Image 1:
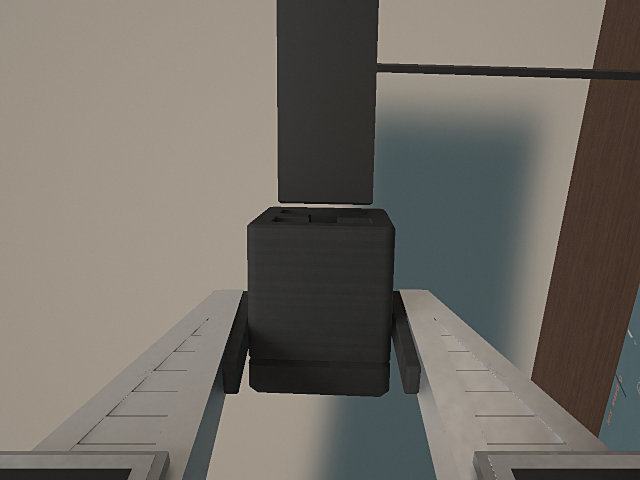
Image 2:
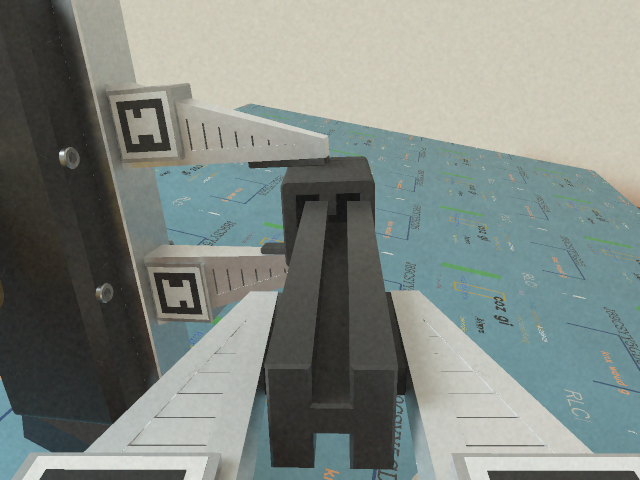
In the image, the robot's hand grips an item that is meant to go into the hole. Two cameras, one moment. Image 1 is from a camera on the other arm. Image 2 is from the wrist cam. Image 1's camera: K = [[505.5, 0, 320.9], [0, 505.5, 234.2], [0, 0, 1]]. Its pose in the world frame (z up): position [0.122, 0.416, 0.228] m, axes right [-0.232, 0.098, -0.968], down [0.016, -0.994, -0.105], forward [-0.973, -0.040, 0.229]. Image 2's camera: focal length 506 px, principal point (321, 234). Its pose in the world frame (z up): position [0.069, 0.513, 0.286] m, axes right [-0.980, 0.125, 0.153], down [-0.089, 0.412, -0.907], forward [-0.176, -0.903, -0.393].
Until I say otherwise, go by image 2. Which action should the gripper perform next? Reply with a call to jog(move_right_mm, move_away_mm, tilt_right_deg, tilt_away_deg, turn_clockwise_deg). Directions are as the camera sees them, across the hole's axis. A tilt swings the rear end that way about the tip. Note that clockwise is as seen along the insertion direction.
jog(-1.9, -0.5, 1, 0, -1)
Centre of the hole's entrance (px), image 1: (323, 215)
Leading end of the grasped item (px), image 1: (327, 198)
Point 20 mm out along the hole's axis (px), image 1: (325, 75)
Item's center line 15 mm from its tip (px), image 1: (329, 95)
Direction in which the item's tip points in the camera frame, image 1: [-0.01, 0.98, 0.20]
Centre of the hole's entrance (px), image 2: (328, 225)
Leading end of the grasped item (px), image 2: (337, 230)
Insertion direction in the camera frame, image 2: [0.02, -0.35, 0.94]
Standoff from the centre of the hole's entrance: 2.3 mm
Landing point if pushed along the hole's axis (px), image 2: (337, 227)
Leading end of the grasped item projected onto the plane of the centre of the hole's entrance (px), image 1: (327, 213)
